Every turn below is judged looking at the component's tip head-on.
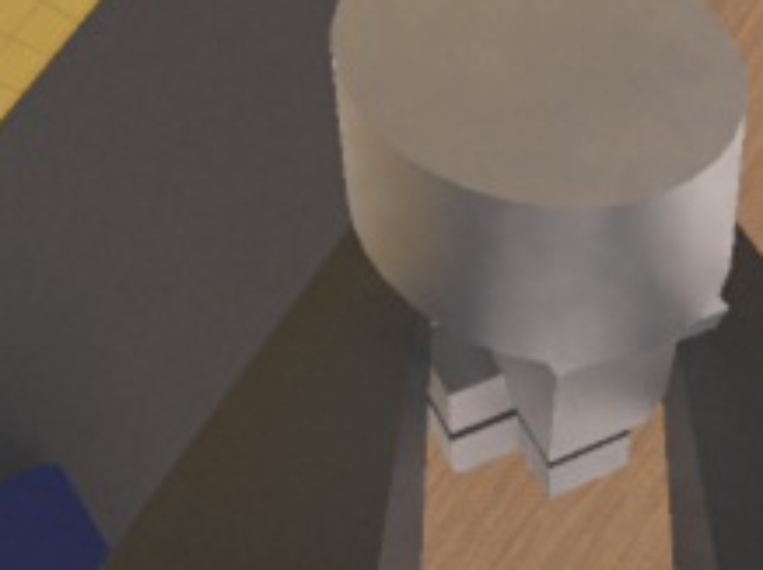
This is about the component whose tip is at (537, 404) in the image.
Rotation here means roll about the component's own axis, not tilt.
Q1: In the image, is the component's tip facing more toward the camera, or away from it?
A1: away
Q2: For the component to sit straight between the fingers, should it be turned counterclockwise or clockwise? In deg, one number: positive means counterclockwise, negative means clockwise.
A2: +26.3
